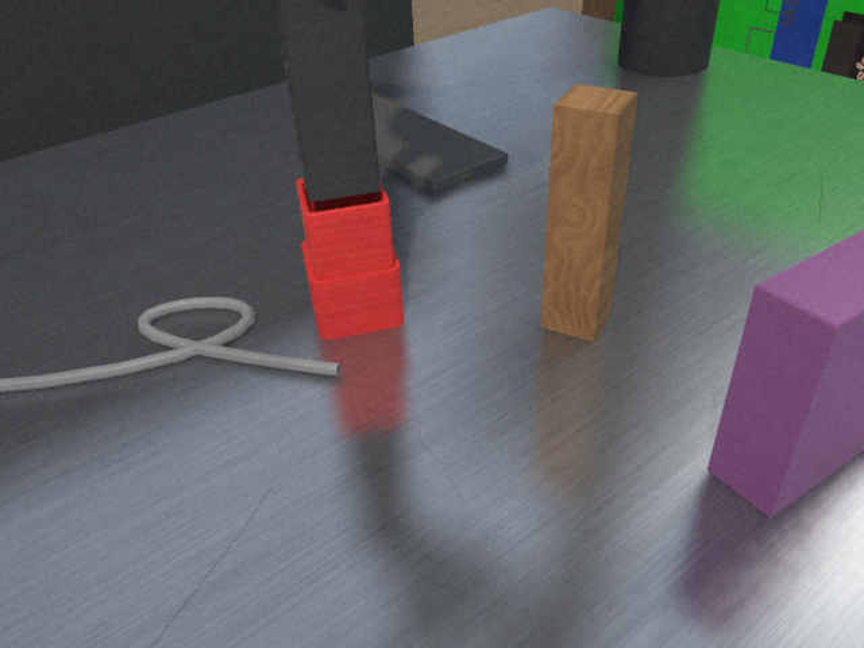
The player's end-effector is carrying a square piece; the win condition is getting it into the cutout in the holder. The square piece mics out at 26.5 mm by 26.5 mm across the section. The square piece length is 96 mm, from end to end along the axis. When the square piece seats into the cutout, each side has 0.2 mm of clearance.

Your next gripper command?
It's lined up and straight, so push it straight in.
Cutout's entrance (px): (341,190)
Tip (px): (340,181)
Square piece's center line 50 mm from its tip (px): (322,44)
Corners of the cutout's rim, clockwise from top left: (301,180), (369,170), (383,200), (310,211)
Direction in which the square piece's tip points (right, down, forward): [0.05, 0.80, 0.60]
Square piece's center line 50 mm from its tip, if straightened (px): (322,44)
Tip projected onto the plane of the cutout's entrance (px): (341,190)
